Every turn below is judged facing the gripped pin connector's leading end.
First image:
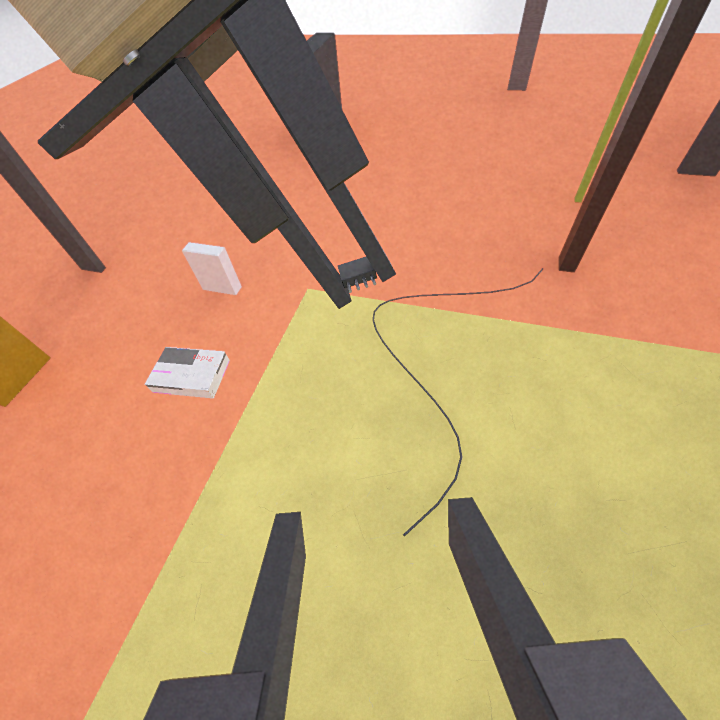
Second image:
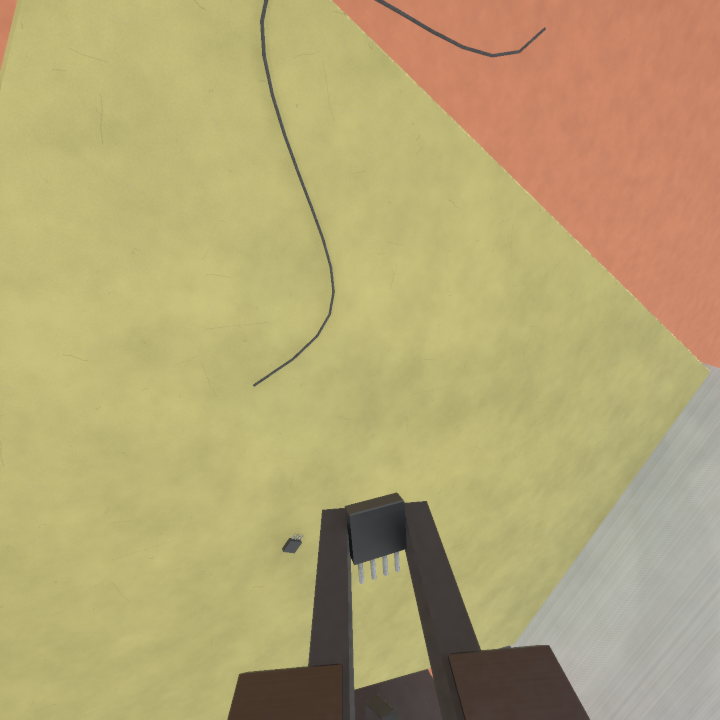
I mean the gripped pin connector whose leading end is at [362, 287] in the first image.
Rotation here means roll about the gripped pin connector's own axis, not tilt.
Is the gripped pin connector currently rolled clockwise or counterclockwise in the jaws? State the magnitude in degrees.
Clockwise, 16°
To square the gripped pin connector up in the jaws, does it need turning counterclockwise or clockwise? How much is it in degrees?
Counterclockwise, 16°
